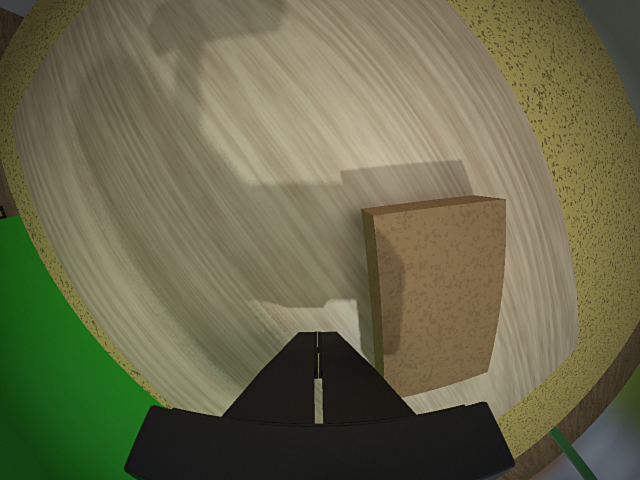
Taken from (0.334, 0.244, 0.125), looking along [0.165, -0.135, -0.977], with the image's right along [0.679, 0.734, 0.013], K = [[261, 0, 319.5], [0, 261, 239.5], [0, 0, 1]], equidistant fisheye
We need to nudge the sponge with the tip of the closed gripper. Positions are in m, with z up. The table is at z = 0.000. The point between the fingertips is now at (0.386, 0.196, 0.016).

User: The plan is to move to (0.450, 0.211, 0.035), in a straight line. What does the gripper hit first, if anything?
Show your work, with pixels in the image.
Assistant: Path of the gripper's tip: (317, 334) to (421, 402)
Height above the table: 0.016 m to 0.035 m
After 0.026 m, a finger hits the sponge at (384, 365).
Answer: The sponge
